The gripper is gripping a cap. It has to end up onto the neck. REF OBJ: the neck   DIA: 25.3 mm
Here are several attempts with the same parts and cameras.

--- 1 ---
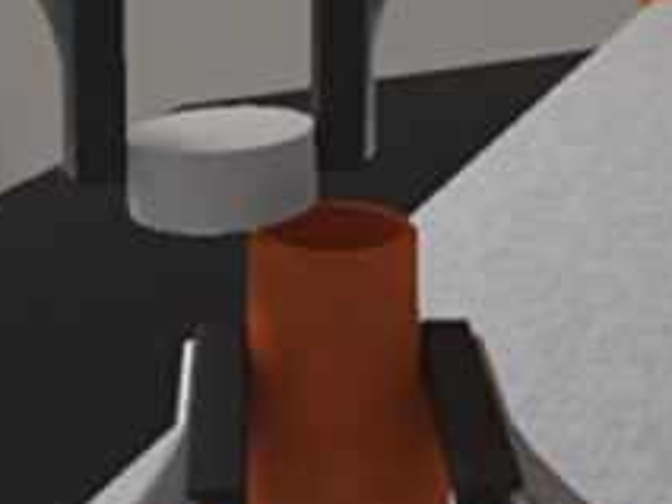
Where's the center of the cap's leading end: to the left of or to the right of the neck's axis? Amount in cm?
1.67 cm left

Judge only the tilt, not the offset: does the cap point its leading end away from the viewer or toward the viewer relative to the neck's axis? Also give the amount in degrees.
0.5 deg away

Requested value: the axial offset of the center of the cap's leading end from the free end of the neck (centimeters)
0.09

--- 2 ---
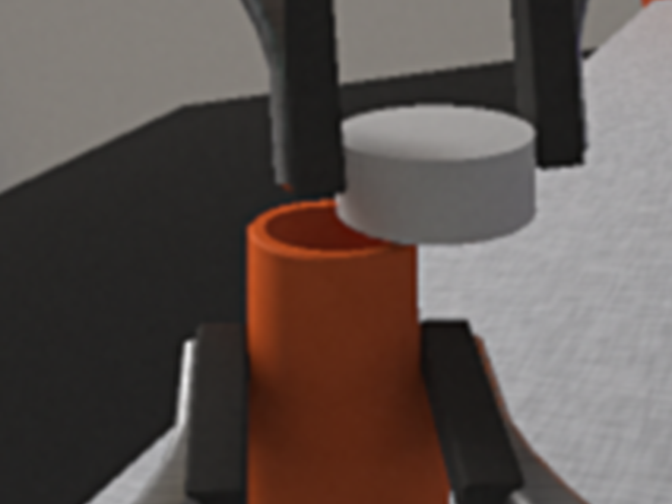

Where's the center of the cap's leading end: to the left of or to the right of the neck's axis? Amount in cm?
1.53 cm right

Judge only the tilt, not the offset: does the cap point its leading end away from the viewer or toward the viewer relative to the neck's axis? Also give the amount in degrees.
2.4 deg away

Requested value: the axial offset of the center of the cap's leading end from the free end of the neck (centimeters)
0.18

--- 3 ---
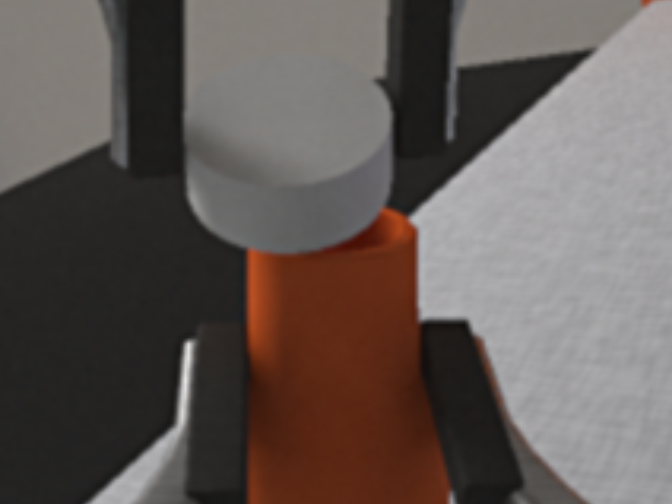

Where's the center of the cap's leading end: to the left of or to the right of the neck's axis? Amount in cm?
0.65 cm left

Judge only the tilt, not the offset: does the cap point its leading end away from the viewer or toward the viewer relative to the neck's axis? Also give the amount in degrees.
25.7 deg away

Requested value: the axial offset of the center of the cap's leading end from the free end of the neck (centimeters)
0.76

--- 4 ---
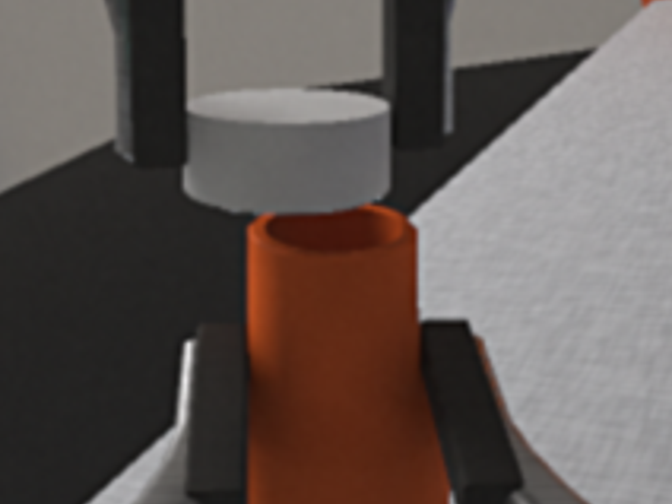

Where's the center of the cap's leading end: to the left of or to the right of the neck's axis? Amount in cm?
0.68 cm left

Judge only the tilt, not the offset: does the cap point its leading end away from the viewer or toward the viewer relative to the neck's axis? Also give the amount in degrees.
2.2 deg toward

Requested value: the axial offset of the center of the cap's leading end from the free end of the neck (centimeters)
0.69
